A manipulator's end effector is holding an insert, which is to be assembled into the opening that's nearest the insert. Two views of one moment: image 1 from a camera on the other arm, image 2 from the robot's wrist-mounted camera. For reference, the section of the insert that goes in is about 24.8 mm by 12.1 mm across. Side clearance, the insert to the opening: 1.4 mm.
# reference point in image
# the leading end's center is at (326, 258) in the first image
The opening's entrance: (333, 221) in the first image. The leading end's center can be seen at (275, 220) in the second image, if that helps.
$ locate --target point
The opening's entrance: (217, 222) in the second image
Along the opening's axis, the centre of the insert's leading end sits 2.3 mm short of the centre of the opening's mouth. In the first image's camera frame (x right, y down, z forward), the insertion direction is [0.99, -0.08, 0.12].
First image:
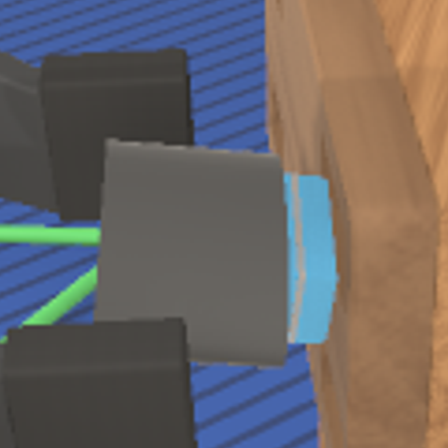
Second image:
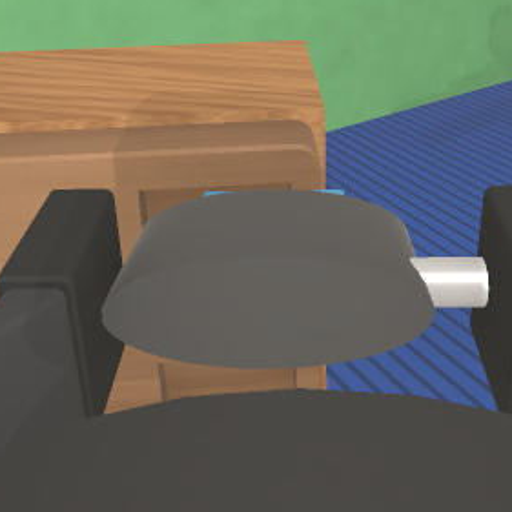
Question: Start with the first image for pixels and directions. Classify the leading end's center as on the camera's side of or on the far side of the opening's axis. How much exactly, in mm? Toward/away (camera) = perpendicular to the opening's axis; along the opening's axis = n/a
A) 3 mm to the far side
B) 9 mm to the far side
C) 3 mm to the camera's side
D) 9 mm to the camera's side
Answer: D
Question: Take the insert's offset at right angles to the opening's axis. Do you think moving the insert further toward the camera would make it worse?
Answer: Yes
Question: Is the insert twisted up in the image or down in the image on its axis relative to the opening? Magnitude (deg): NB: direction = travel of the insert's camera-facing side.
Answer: Down, 1°
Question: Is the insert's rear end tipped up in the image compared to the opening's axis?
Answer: Yes
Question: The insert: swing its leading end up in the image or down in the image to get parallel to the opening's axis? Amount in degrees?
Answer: Up, 8°
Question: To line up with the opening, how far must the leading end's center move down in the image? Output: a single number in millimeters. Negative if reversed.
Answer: -6
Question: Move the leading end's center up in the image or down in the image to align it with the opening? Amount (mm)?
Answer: Up, 6 mm
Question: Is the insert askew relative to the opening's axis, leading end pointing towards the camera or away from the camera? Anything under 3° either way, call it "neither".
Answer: neither
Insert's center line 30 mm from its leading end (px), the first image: (123, 243)
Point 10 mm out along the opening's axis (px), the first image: (268, 226)
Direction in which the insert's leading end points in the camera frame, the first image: [0.99, 0.07, 0.15]
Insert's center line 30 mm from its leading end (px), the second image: (268, 302)
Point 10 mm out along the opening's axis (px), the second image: (215, 251)
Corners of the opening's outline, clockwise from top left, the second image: (137, 190), (290, 182), (292, 252), (145, 260)
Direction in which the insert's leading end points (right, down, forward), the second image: [0.00, -0.25, 0.97]
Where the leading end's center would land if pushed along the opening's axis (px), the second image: (274, 213)
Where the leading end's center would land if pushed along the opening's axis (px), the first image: (342, 257)
